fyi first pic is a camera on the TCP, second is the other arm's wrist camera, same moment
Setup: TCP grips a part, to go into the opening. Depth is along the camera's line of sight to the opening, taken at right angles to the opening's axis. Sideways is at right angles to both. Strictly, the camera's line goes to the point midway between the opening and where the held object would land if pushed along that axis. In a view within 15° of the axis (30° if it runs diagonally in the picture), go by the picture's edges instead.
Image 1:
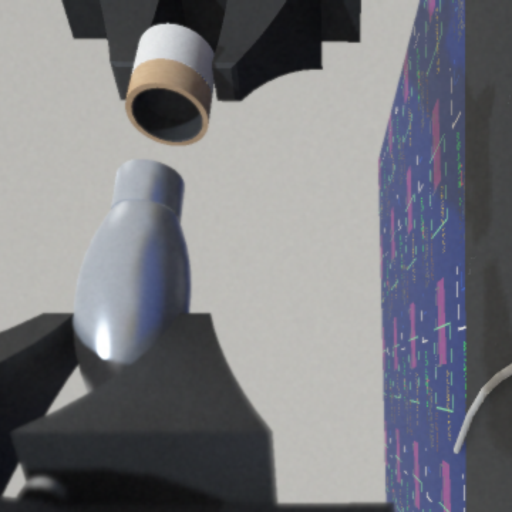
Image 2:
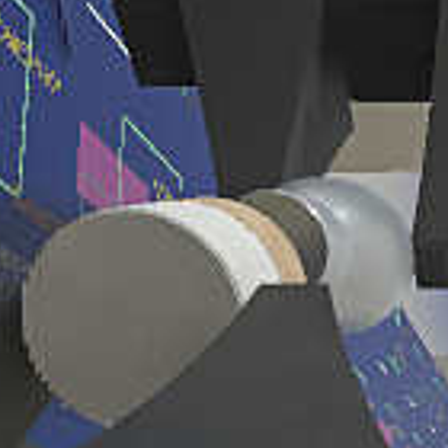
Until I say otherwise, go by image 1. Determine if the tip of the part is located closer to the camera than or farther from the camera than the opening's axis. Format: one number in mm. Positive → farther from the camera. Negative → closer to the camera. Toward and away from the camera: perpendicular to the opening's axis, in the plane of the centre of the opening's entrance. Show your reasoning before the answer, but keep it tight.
Image 1: tip at (151, 178), opening at (167, 116)
Image 2: tip at (269, 250), opening at (211, 293)
Let g be the gap along the axis, d the offset away from image 1's camera, and s the offset to the right in image 1
s ≈ -1.0 mm
In image 1 it looks 15.8 mm out along the axis: 0.71 g + 0.71 d = 15.8
In image 2 it looks -2.7 mm across the axis (down is positive): 1.0 d + 0.06 s = -2.7
Solving: g = 24.9 mm, d = -2.6 mm
Final answer: -2.6

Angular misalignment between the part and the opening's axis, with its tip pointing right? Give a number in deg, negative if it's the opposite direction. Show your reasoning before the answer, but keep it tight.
Tip at (151, 178)
30 mm back along its center line: (136, 285)
If it were straight, that would be at (133, 278)
The difference has a component of 5.0 px right
At about 4.56 px/mm, that's 5.0 / 4.56 = 1.1 mm
Its tail end leans asin(1.1 / 30) = 2° that way, so its tip points left
Final answer: -2

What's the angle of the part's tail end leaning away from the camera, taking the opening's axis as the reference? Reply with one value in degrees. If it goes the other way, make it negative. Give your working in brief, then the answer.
Tip at (151, 178)
30 mm back along its center line: (136, 285)
If it were straight, that would be at (133, 278)
The difference has a component of 6.9 px farther from the camera
At about 2.11 px/mm, that's 6.9 / 2.11 = 3.3 mm
Its tail end leans asin(3.3 / 30) = 6° that way, so its tip points closer to the camera
Final answer: 6

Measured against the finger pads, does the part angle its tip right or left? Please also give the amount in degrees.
1° right
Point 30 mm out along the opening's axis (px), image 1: (151, 201)
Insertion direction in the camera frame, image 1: [-0.01, -0.90, 0.44]
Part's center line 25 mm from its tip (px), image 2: (317, 255)
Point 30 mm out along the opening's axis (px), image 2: (281, 268)
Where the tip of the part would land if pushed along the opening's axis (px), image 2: (209, 268)
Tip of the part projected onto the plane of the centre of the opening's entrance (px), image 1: (165, 108)
